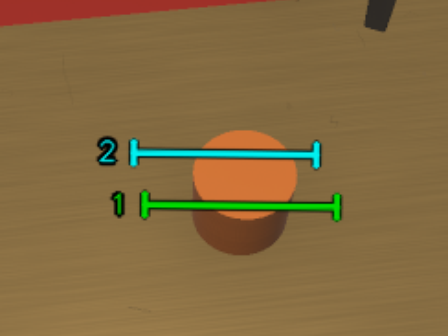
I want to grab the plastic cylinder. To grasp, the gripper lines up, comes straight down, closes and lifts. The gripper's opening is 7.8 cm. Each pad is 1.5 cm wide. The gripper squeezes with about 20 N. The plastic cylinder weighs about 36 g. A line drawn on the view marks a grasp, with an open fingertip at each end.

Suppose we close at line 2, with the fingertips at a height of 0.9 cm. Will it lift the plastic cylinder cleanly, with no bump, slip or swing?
No
